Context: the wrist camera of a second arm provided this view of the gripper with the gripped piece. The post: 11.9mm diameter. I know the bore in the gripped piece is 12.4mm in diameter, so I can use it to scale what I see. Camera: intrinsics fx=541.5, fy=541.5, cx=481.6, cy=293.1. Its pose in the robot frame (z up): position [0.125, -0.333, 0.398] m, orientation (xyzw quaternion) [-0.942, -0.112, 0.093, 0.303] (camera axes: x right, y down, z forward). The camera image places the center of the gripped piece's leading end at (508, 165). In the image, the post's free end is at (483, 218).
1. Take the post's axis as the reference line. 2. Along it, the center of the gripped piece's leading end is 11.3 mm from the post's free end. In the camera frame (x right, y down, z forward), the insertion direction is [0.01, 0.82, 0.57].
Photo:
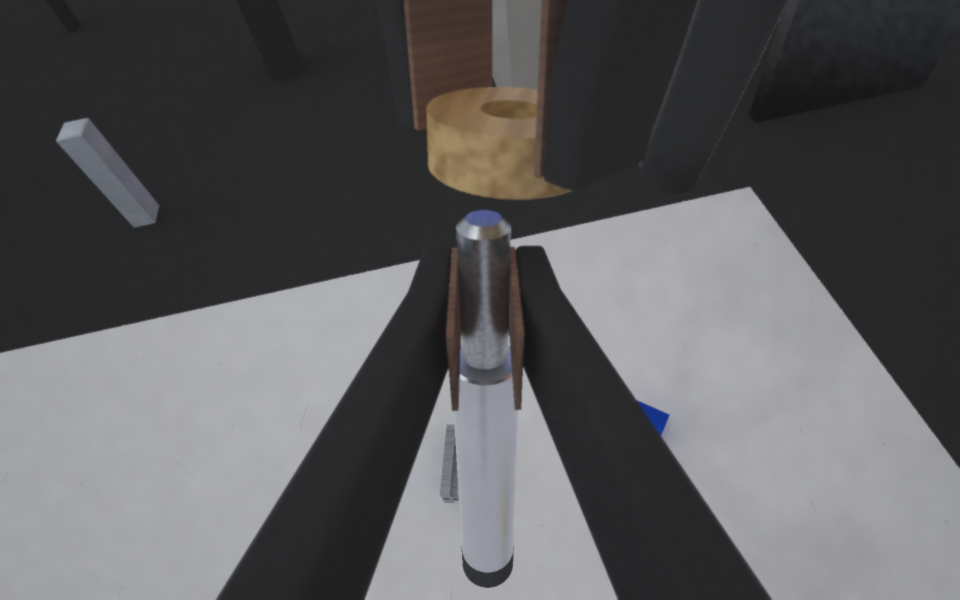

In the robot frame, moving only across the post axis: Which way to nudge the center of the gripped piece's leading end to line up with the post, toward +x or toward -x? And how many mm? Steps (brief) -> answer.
Move to the right ≈ -5.3 mm, along [0.96, 0.25, -0.09]
Move further from the camera ≈ -1.2 mm, along [-0.27, 0.91, -0.32]
x: -5.3 × 0.96 + -1.2 × -0.27 = -4.8 mm
So: 4.8 mm -x

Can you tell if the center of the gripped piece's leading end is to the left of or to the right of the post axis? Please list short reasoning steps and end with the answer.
Leading end at (508, 165), post at (483, 218)
Gap along the axis ≈ 11.3 mm
Pushed straight on, it lands at (508, 215)
Its miss has a component of 24.6 px to the right
Scale that way ≈ 4.64 px/mm
Offset = 24.6 / 4.64 = 5.3 mm
So: right

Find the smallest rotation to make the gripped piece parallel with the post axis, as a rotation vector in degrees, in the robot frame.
[1, -2, 1]

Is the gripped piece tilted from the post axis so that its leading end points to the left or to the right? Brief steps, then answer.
Leading end at (508, 165)
10 mm back along its center line: (511, 116)
If it were straight, that would be at (509, 116)
The difference has a component of 2.3 px to the right
At about 5.16 px/mm, that's 2.3 / 5.16 = 0.4 mm
Its back end leans asin(0.4 / 10) = 2° that way, so its leading end points to the left
So: left

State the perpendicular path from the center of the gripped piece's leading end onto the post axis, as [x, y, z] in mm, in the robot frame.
[-4.8, -2.5, 0.9]

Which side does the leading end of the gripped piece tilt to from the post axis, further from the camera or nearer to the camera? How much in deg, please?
0°

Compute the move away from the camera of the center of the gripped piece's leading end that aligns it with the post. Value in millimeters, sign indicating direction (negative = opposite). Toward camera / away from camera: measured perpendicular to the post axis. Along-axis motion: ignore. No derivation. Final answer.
-1.2

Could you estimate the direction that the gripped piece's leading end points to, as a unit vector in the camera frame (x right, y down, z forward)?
[-0.03, 0.82, 0.57]
